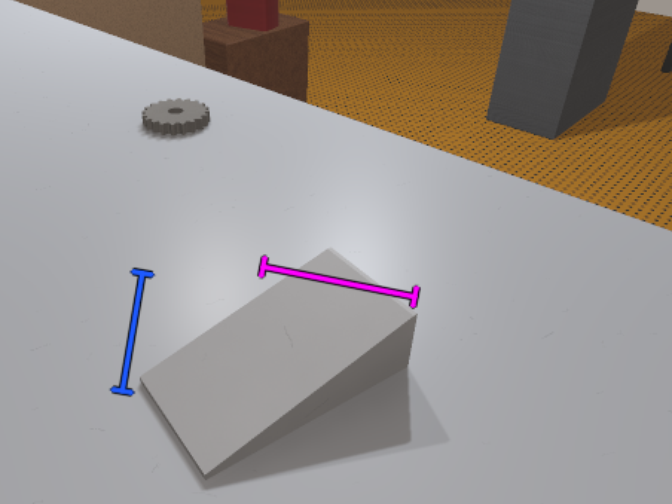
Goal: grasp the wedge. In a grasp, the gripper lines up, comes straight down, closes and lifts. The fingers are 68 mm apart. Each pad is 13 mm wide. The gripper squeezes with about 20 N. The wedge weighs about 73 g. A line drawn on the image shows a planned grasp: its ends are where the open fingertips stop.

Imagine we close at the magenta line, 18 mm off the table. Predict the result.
A finger catches its edge, and pushes it aside.
